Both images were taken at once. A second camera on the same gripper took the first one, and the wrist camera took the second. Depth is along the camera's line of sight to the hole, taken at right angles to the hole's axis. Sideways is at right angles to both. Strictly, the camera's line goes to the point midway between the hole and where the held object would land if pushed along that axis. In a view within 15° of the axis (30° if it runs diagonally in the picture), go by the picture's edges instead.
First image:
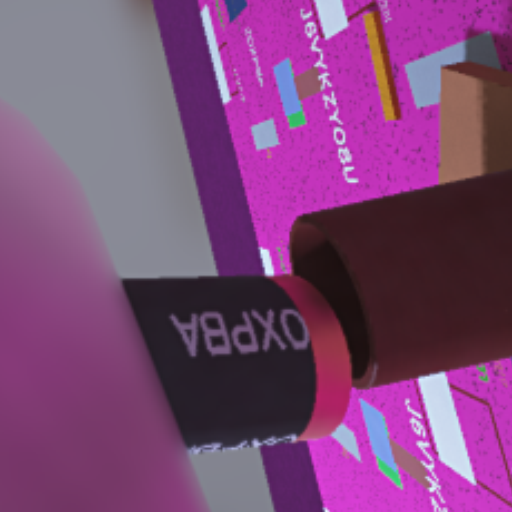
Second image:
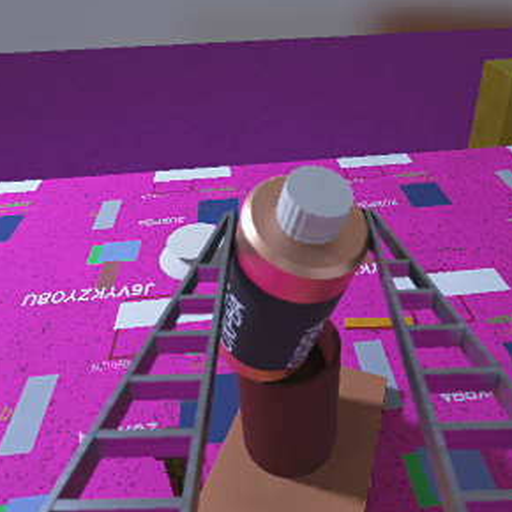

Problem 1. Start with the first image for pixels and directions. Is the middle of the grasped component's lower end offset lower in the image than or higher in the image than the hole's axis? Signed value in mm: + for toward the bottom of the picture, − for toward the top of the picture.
11.4
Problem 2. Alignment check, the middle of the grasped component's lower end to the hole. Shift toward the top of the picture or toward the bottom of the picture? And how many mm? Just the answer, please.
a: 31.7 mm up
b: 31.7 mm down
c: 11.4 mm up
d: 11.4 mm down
c
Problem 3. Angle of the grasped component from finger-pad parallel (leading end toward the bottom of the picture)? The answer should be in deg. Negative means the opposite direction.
14
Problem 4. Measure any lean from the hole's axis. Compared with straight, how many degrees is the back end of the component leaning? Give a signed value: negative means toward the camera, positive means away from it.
-19°
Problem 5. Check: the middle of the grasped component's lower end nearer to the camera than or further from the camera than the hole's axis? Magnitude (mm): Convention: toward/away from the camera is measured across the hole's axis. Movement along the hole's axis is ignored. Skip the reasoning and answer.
1.3 mm nearer
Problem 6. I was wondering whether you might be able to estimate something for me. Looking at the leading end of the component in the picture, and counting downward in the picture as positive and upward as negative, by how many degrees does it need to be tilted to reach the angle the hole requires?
-7°
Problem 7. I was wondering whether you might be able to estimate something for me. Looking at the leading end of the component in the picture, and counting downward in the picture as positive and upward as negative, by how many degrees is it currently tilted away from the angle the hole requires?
+7°
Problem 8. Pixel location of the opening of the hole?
[326, 298]
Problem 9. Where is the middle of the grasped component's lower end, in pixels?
[301, 352]
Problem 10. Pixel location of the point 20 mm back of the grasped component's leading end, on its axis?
[232, 357]
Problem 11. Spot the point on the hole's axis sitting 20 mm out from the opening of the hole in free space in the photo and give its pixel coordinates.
[253, 314]
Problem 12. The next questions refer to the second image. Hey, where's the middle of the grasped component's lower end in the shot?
[262, 333]
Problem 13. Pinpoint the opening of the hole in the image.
[287, 341]
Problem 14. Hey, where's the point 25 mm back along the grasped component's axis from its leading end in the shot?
[274, 302]
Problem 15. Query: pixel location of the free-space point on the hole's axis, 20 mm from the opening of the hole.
[286, 307]
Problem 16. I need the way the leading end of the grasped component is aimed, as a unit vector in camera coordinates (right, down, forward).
[-0.22, 0.70, 0.68]
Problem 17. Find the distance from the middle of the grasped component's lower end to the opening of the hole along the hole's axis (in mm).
11.2
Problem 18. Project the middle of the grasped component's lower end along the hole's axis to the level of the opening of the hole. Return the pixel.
[263, 352]
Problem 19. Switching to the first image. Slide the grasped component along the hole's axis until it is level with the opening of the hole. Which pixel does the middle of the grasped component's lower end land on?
[344, 343]
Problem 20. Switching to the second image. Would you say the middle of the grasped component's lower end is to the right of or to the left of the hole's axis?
left
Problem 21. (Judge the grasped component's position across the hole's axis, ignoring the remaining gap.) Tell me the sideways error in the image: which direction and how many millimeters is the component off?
Left, 10.4 mm
